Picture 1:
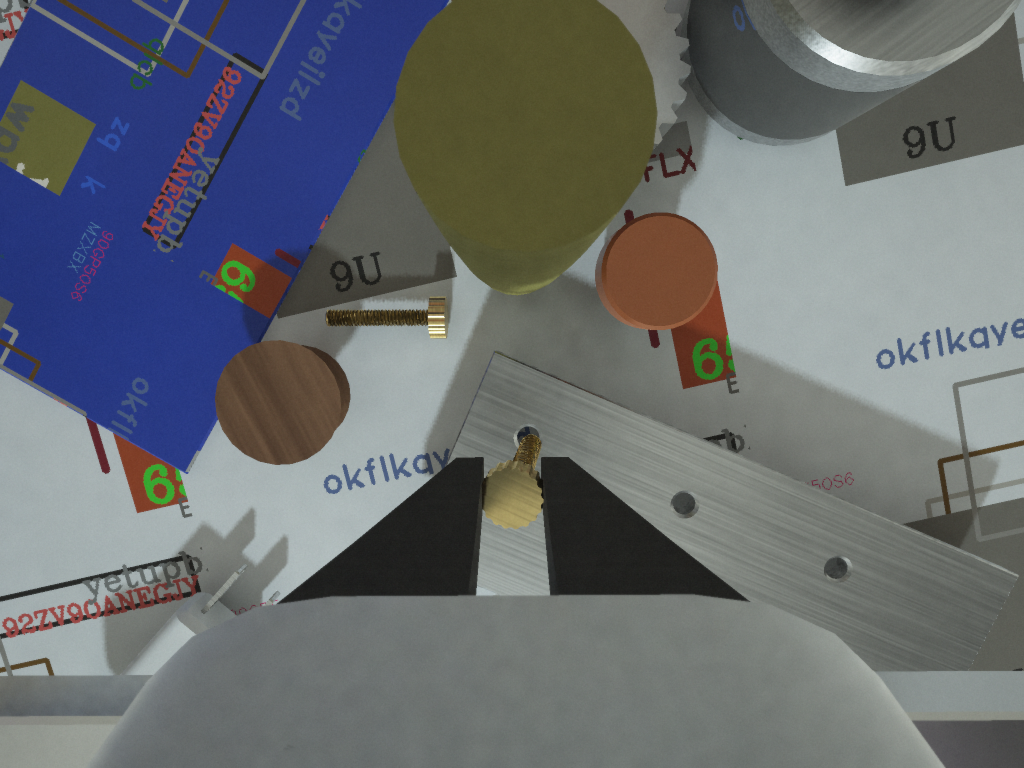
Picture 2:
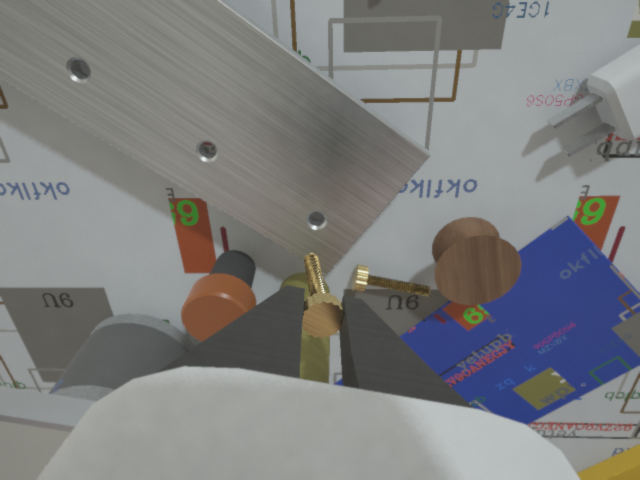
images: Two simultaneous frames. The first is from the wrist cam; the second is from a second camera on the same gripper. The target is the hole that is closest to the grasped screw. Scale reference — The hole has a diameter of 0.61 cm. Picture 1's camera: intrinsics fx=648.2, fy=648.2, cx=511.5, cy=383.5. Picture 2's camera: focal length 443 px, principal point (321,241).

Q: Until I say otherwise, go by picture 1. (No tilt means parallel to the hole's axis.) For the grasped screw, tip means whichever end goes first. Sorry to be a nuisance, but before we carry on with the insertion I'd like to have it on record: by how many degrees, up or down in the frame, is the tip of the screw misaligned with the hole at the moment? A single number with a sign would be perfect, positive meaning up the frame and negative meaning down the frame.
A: +6°

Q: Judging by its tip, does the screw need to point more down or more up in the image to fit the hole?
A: down

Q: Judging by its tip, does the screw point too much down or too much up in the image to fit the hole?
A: up

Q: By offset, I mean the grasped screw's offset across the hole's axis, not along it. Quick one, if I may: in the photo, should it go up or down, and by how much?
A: Down, 3 mm

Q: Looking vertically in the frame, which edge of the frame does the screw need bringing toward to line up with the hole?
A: The bottom edge

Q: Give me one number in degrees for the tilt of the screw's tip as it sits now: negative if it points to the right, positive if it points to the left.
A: -8°

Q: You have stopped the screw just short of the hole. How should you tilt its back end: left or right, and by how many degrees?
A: Right, 8°
